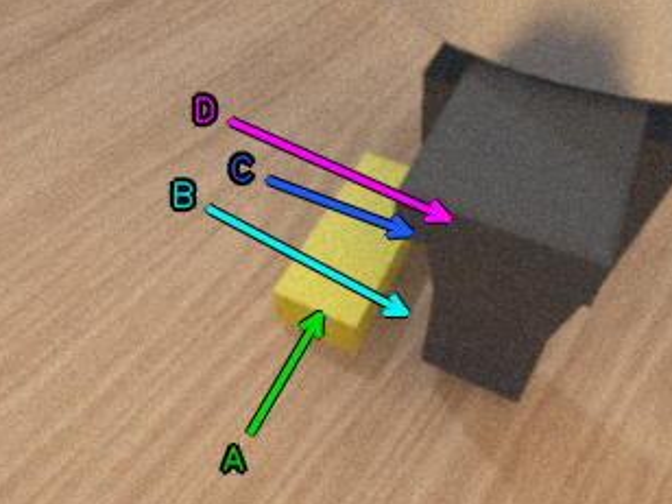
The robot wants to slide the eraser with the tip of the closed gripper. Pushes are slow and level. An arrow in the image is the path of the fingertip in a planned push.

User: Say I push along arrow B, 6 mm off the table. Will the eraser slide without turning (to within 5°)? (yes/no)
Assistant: no
